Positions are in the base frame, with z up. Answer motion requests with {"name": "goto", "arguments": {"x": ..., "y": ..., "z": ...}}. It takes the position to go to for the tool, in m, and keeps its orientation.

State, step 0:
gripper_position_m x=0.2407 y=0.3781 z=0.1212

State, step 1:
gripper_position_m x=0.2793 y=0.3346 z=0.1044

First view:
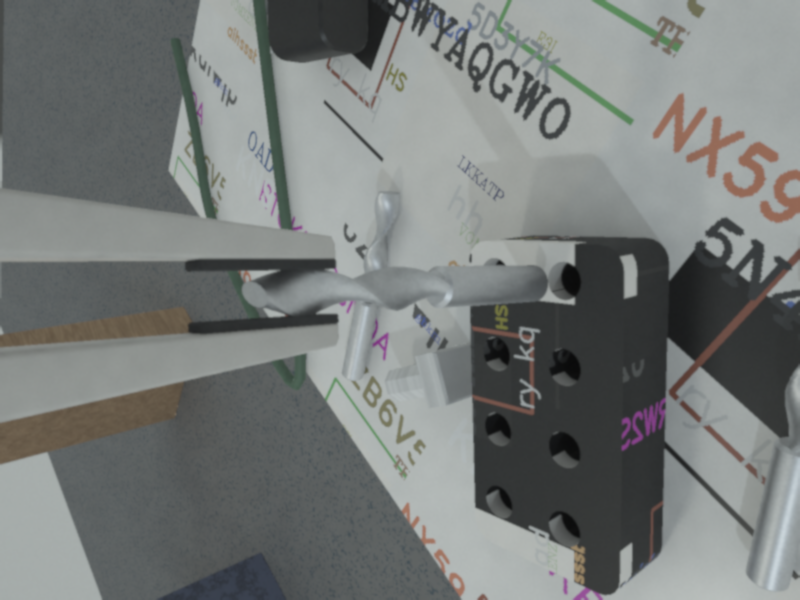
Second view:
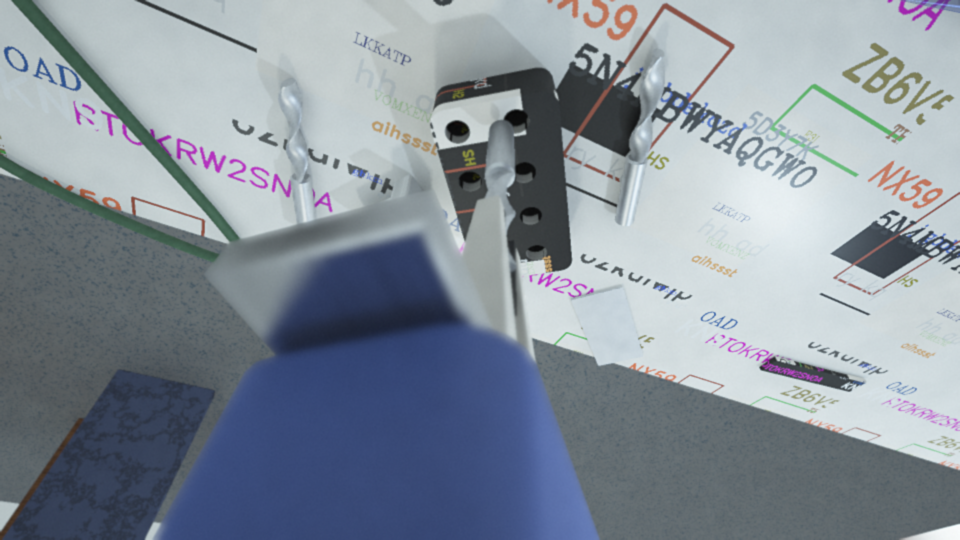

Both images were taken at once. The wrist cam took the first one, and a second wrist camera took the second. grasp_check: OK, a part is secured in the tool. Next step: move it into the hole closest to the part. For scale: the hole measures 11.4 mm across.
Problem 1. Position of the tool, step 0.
x=0.2407 y=0.3781 z=0.1212
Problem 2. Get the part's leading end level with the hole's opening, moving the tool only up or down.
{"name": "goto", "arguments": {"x": 0.2793, "y": 0.3346, "z": 0.0995}}
